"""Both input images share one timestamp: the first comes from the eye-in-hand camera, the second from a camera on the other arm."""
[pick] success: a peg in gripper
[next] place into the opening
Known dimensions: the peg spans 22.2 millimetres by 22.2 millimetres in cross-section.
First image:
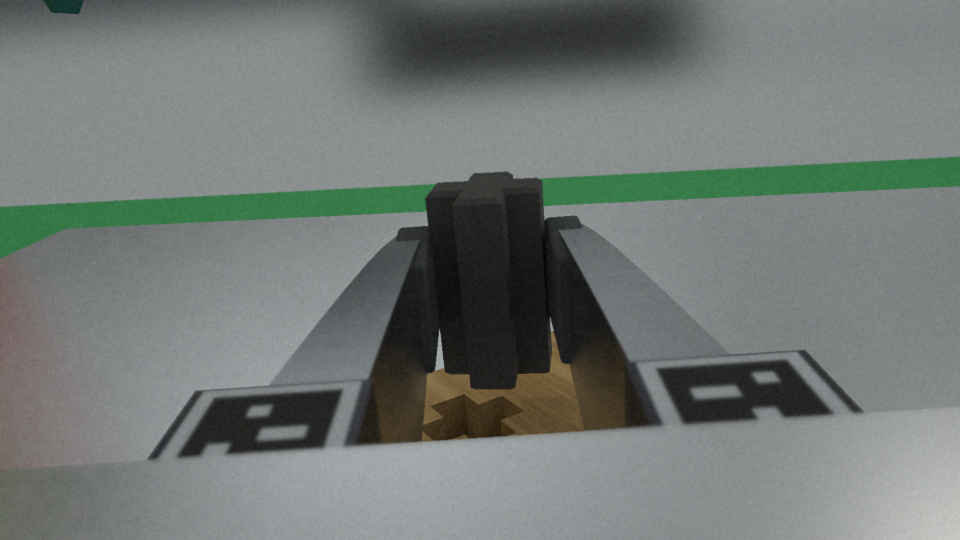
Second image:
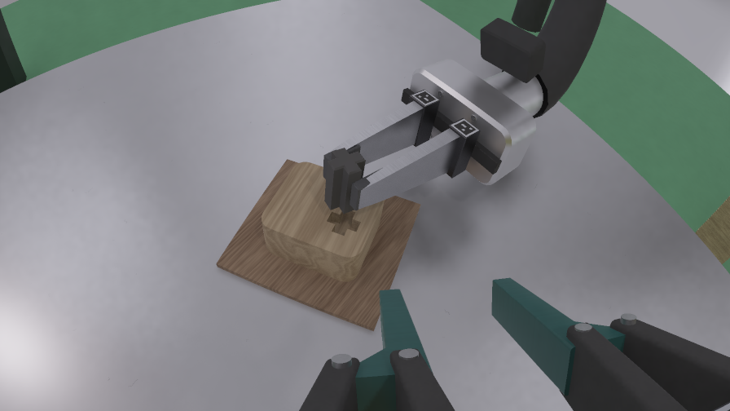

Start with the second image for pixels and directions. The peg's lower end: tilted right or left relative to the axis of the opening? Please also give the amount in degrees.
1 deg left

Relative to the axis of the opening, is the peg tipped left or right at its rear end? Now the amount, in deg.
1 deg right

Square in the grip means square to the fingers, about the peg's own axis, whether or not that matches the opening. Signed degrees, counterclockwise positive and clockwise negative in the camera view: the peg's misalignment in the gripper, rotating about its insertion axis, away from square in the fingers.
-9°

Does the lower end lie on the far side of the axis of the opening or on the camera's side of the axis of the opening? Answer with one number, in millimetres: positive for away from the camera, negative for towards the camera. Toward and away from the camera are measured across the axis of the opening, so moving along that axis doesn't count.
7

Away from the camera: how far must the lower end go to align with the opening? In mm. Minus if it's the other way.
-7

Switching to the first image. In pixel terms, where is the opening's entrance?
[471, 418]

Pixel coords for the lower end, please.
[499, 366]

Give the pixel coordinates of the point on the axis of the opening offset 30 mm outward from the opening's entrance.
[460, 293]

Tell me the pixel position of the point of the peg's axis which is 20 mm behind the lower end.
[492, 279]

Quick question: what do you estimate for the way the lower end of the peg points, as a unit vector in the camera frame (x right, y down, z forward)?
[0.08, 0.93, 0.35]

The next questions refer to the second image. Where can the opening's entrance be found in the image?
[343, 221]

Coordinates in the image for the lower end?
[341, 201]

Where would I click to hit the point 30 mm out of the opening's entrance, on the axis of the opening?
[346, 194]

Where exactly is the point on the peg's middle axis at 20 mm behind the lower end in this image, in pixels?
[344, 181]

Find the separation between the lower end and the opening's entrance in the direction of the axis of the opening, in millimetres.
14

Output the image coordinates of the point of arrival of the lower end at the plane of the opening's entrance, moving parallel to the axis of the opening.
[340, 213]

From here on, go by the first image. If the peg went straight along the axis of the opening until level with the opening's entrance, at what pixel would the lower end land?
[503, 422]

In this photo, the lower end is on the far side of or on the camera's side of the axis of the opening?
camera's side
